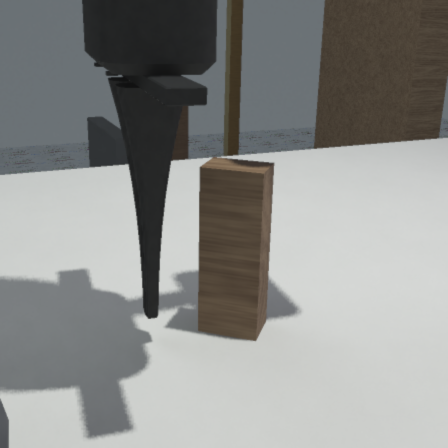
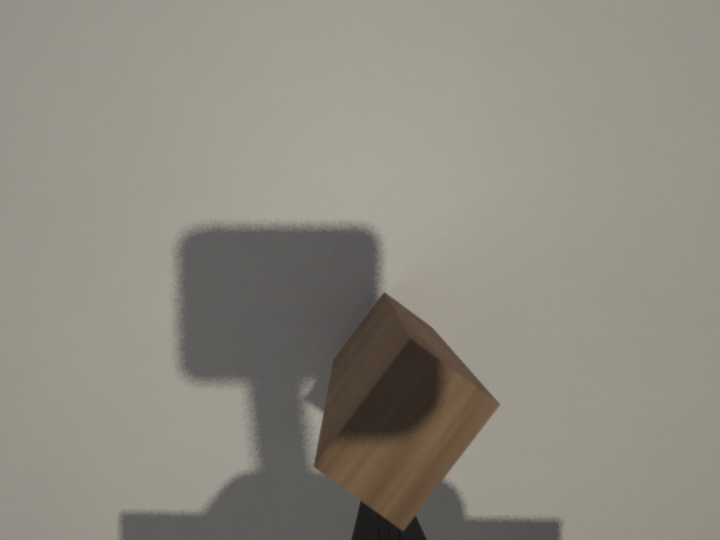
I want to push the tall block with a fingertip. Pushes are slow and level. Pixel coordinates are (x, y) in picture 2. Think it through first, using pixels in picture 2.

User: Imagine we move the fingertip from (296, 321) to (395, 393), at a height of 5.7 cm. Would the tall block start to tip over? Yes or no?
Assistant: Center of mass: (391, 375)
The push is 5.7 cm up, and the edge of the base is 1.0 cm past the center of mass.
Tipping takes table friction over about 0.2, and most tables have more.
Answer: Yes
